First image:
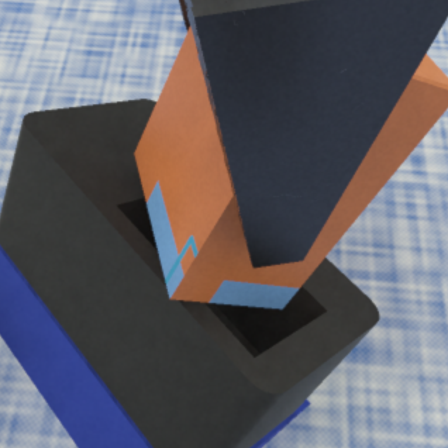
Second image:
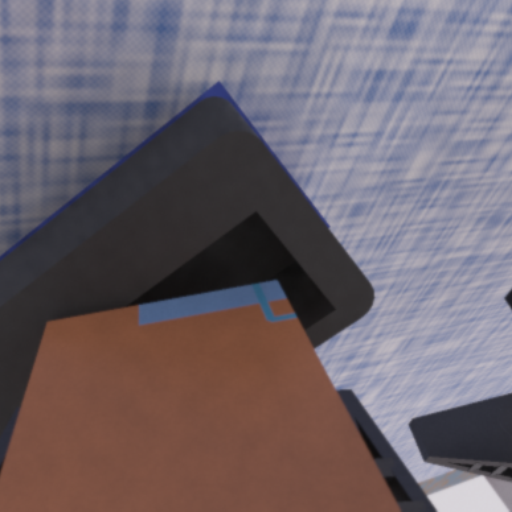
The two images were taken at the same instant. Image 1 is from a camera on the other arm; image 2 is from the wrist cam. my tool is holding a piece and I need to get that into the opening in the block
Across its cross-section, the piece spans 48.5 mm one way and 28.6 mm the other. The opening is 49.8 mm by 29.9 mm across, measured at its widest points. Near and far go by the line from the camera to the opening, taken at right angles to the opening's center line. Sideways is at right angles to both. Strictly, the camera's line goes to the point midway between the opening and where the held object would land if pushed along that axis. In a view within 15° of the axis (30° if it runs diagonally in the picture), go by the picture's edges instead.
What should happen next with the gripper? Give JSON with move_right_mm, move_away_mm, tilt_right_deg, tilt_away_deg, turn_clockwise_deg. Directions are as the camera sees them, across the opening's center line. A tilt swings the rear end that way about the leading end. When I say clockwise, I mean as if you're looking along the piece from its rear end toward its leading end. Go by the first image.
{"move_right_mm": 8.0, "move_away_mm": -3.7, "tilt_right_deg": -2, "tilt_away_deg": 1, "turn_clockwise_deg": -29}
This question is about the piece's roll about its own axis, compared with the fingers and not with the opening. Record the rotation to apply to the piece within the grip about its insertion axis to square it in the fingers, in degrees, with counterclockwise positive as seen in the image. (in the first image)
-7°
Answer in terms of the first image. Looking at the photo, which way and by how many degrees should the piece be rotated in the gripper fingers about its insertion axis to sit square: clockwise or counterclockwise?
clockwise, 7°
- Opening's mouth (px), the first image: (222, 258)
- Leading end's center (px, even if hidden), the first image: (202, 227)
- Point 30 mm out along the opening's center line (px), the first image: (278, 163)
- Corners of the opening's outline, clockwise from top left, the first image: (116, 205), (197, 182), (327, 311), (254, 358)
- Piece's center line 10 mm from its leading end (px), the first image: (219, 198)
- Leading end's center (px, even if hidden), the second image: (173, 356)
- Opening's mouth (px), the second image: (204, 327)
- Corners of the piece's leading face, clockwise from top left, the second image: (50, 322), (274, 281), (287, 389), (80, 427)
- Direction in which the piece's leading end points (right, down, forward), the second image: [-0.06, -0.31, 0.95]
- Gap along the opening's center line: 2.6 mm
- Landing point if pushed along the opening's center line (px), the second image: (173, 349)
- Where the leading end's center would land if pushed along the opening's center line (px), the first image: (198, 234)
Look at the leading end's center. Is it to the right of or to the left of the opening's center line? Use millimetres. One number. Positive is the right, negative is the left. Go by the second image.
-7.3
